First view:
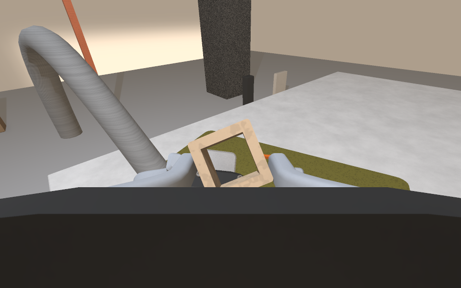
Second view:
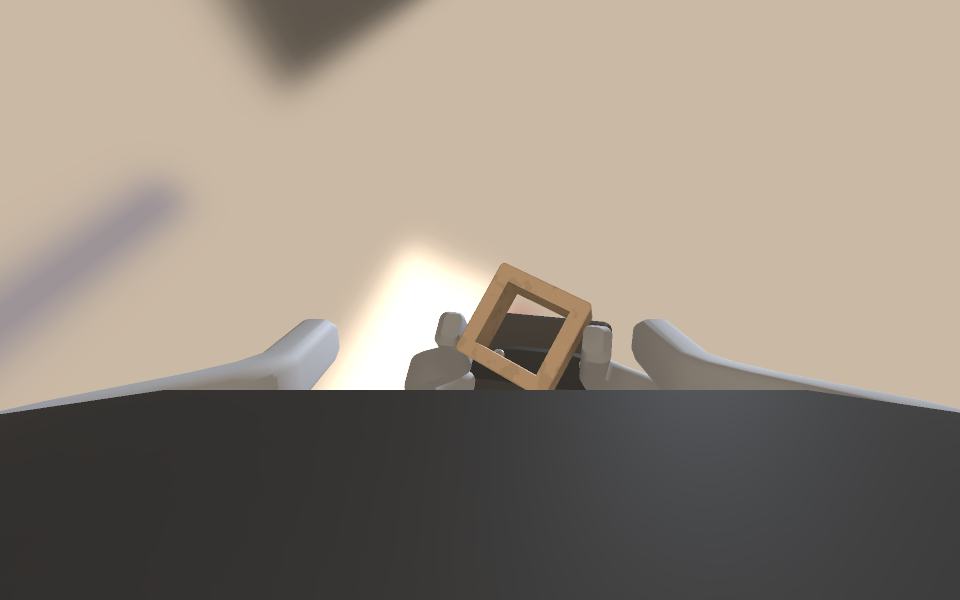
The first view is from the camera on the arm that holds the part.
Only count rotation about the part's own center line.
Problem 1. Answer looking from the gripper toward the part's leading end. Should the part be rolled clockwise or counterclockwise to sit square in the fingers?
Clockwise

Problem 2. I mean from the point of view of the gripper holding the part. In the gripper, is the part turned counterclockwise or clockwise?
Counterclockwise

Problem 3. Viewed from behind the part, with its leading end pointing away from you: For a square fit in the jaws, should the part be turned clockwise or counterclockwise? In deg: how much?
Clockwise, 22°

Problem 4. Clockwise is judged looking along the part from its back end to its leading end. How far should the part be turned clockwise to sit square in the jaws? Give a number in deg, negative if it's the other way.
22
